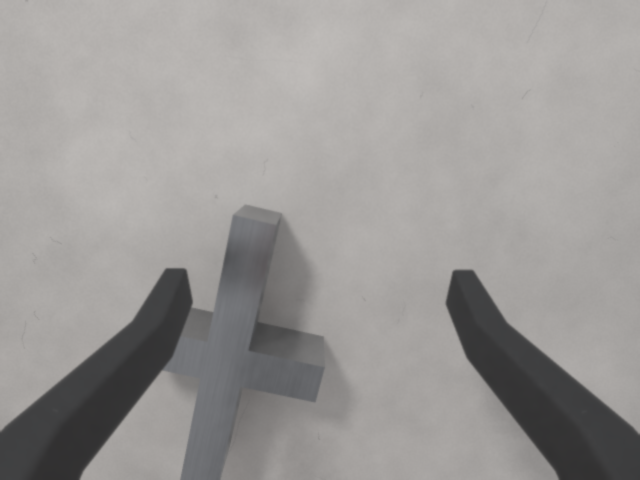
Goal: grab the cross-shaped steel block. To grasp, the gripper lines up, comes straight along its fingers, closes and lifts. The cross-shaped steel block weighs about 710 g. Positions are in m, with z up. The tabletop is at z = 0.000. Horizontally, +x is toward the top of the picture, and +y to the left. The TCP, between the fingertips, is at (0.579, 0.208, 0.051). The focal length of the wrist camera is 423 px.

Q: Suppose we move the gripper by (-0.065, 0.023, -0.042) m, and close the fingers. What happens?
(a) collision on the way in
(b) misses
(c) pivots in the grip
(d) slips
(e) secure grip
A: e

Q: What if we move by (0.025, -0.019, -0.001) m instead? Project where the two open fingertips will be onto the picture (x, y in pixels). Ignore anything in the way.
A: (245, 212) and (512, 214)

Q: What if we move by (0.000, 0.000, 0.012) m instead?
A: (178, 299) and (460, 300)

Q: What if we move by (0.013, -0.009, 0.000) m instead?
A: (215, 250) and (478, 251)

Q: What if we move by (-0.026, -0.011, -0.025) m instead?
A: (237, 326) and (451, 327)

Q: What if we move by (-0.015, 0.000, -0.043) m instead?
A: (220, 287) and (416, 288)

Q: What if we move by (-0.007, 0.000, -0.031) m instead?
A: (213, 278) and (424, 279)
